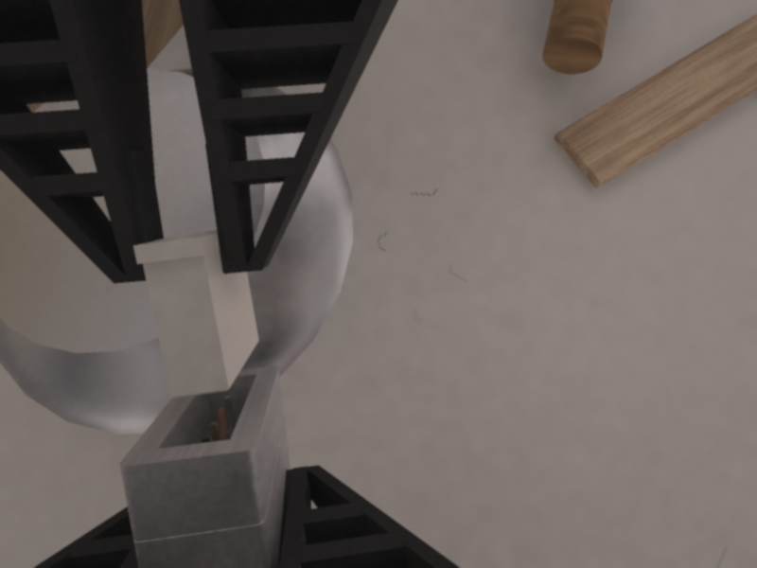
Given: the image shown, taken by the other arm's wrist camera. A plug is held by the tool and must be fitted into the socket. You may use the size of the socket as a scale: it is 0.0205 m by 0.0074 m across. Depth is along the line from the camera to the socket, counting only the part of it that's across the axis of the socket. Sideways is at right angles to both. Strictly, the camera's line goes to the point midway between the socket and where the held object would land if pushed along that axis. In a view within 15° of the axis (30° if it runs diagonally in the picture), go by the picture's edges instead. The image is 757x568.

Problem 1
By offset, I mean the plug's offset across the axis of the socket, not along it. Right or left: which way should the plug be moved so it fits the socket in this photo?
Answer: left
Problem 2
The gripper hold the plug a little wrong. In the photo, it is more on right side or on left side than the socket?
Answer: Right side
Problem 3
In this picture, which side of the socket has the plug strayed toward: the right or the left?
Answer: It has strayed toward the right.
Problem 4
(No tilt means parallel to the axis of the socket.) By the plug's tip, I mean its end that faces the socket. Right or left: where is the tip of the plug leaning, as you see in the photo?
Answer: right
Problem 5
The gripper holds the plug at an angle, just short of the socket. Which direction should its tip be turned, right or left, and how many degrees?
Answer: Left, 3 degrees
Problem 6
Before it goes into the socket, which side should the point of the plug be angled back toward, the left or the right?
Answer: It should be angled back toward the left.
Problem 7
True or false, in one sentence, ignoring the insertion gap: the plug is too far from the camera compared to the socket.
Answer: True, it is too far from the camera.
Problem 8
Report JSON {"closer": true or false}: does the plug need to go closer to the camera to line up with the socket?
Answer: {"closer": true}
